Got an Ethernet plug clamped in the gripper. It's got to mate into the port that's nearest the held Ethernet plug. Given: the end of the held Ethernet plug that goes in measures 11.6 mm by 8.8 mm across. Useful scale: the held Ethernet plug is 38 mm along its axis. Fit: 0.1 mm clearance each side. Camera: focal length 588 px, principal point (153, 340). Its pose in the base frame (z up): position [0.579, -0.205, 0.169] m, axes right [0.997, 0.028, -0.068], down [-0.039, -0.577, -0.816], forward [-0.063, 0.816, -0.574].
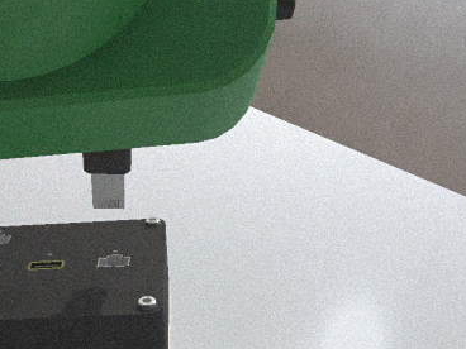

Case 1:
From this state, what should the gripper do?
Swing the Ethernet plug's top 4° left and 8° to the far side, pivoting on its tip. Move the Ethernet plug 1.0 mm left. Then slide it straight in.
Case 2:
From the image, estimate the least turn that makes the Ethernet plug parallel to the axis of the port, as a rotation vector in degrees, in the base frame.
[-7, -5, 0]
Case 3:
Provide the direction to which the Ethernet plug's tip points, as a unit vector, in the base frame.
[-0.09, 0.12, -0.99]
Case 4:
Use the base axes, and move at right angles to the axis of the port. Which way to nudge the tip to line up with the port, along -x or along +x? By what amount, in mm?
1.0 mm -x
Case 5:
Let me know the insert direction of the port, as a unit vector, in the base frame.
[0.00, 0.00, -1.00]
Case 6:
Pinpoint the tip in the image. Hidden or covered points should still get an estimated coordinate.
(109, 204)
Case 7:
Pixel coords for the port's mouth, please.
(113, 262)
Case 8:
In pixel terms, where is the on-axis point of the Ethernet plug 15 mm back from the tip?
(108, 166)
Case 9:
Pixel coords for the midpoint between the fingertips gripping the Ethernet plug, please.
(108, 137)
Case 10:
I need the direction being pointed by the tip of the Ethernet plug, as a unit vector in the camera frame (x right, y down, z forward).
[-0.02, 0.74, 0.67]
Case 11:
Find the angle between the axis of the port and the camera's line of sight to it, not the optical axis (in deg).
63
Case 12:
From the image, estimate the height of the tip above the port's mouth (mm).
23.7
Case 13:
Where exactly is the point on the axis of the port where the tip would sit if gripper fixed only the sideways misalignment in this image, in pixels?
(106, 204)
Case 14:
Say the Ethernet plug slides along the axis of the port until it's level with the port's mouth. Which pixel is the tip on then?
(116, 261)
